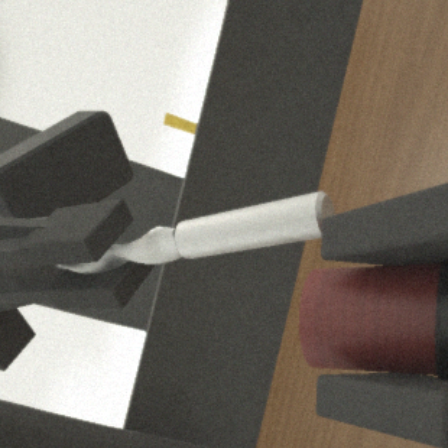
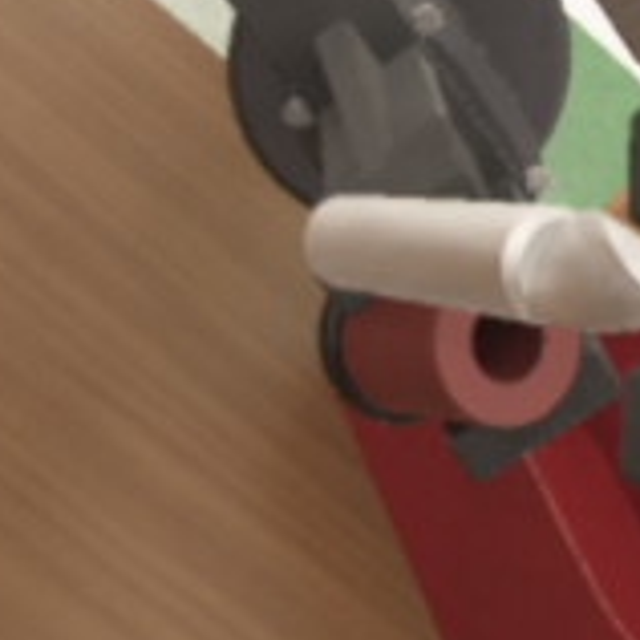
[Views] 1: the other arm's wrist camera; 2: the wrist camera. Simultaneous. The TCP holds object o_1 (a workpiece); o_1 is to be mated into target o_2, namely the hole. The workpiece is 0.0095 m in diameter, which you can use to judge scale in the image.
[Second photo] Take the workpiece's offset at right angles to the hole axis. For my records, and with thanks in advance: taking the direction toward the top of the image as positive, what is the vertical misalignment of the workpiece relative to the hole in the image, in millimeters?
+11.0 mm
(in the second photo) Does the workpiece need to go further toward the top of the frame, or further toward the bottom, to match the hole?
Further toward the bottom
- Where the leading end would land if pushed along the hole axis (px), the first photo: (333, 212)
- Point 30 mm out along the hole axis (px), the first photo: (186, 317)
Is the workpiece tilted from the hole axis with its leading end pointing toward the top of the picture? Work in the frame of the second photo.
Yes
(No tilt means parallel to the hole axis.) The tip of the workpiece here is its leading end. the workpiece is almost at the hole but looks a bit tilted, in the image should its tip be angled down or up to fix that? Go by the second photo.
its tip should be angled down.
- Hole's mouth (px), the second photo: (509, 340)
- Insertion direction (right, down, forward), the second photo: [-0.41, -0.03, 0.91]
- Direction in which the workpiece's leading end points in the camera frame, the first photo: [0.80, -0.03, -0.59]
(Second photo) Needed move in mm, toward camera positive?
-21.4 mm
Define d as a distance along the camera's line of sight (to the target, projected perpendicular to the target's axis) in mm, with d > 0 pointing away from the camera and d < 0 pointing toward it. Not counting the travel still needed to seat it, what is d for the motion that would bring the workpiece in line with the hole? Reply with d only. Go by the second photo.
21.4
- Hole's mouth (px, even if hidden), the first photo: (316, 318)
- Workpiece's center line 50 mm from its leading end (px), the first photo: (147, 247)
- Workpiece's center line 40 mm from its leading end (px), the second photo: (574, 268)
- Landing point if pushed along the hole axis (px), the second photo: (336, 241)
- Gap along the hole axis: 1.1 mm
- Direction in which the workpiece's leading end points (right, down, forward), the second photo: [-0.40, -0.13, 0.91]
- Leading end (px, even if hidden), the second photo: (341, 241)
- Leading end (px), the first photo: (328, 213)
